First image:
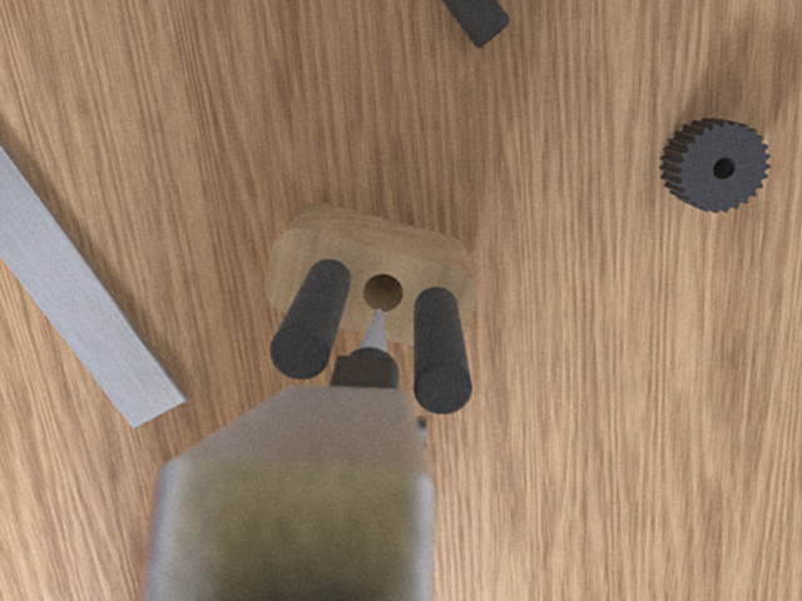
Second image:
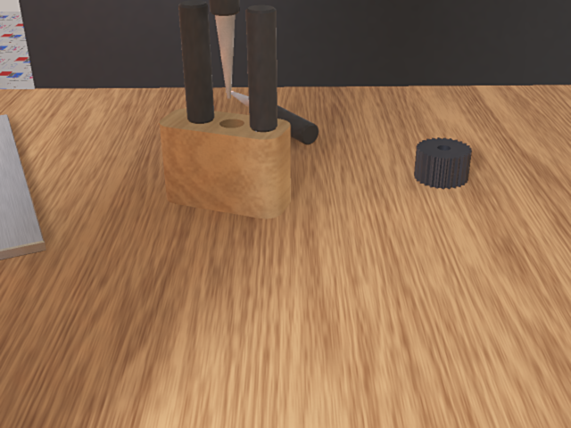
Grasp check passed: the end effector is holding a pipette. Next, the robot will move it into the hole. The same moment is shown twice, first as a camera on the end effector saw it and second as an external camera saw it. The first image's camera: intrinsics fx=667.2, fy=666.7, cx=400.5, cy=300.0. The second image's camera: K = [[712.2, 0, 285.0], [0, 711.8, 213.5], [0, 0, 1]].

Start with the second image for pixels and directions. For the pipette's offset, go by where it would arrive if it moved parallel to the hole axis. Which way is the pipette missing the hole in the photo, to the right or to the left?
It's missing it to the left.

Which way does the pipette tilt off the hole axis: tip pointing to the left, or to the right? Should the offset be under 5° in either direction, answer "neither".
neither

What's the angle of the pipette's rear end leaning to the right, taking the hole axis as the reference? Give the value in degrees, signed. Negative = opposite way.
0

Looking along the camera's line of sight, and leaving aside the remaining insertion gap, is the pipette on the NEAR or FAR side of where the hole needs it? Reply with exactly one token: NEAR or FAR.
NEAR

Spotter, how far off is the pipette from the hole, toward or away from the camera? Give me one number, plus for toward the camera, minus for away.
+1.1 mm

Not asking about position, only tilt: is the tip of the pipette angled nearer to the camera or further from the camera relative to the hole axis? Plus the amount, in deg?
0°
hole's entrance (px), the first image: (383, 293)
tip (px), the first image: (379, 311)
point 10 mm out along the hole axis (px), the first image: (381, 304)
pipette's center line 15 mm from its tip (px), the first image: (376, 332)
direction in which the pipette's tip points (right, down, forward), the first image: [0.02, -0.33, 0.94]
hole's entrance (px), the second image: (231, 123)
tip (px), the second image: (229, 97)
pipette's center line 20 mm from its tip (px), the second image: (227, 55)
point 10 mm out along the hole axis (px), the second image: (230, 103)
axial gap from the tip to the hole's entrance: 13.0 mm
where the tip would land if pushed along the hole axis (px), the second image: (230, 124)
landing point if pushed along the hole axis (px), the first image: (381, 296)

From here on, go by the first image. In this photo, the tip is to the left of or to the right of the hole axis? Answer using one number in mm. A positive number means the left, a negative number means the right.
+0.4
